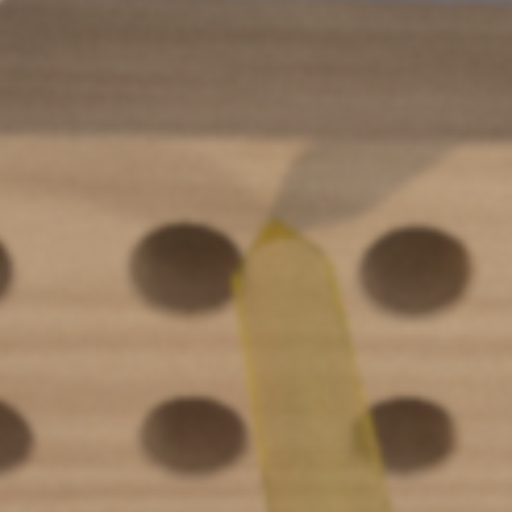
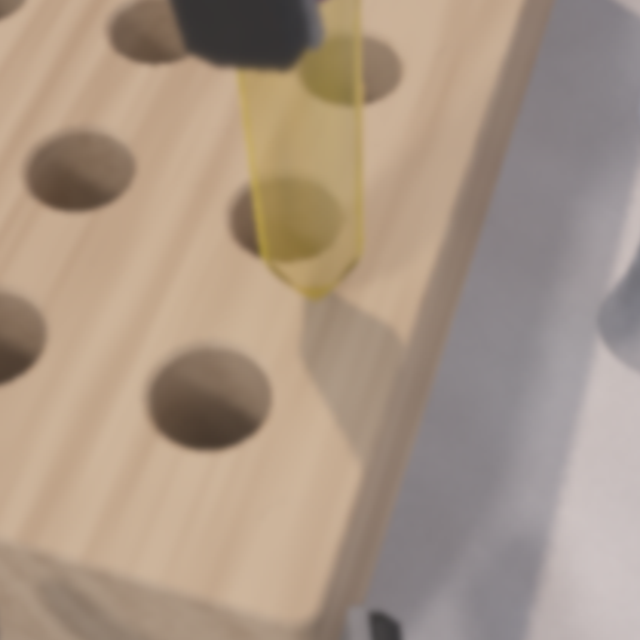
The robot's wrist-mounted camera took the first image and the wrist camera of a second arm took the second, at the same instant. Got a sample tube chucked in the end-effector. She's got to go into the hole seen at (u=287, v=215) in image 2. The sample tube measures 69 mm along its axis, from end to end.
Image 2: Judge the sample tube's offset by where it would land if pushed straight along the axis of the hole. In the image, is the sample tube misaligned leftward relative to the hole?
No
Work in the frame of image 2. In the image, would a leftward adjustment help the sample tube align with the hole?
Yes
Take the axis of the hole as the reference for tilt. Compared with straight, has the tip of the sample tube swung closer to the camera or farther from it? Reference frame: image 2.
farther
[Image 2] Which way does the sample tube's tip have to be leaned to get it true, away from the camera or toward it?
Toward
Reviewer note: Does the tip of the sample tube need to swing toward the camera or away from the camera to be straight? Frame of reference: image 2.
The tip needs to swing 7° toward the camera.
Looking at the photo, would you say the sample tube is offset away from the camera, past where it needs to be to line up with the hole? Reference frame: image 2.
No
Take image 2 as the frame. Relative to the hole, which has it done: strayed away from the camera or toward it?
toward
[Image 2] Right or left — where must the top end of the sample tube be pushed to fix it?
It must be pushed to the right.
